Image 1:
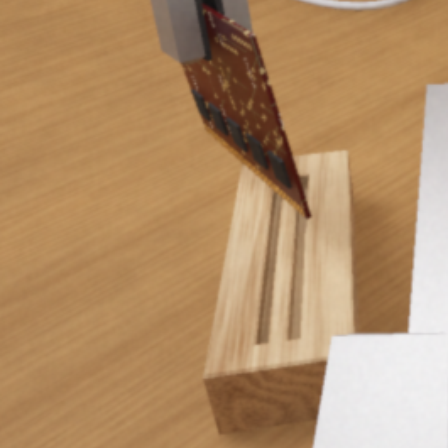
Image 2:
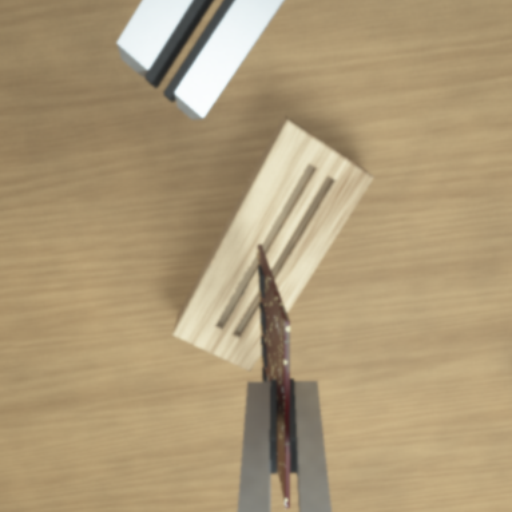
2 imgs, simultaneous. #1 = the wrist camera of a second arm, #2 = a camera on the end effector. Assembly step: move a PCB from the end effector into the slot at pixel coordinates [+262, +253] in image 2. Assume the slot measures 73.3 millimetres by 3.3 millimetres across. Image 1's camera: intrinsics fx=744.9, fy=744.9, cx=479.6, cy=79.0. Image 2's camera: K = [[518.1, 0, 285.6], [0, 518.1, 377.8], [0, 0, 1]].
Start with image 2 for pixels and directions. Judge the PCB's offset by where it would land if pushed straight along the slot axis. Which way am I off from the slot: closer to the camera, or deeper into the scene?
Deeper into the scene.
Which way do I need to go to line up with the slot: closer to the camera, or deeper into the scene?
Closer to the camera.
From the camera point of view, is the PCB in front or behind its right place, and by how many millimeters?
Behind, 28 mm
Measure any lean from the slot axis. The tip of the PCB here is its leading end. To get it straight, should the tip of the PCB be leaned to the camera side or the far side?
Lean it 3° to the far side.
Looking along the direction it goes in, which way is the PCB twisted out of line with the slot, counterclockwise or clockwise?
It's twisted 32° counterclockwise out of line.
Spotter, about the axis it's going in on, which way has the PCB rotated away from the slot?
Counterclockwise
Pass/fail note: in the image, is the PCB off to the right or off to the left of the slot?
Off to the left
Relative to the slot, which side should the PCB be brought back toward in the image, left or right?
Right
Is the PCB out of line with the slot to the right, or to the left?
left
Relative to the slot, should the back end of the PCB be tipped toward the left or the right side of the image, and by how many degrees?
Toward the left side, 5 degrees
